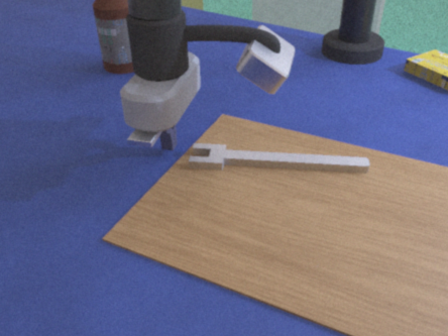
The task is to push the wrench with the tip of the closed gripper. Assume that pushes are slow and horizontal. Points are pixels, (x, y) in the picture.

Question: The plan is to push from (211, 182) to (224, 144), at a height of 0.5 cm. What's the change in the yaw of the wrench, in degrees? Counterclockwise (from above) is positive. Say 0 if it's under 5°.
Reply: -25
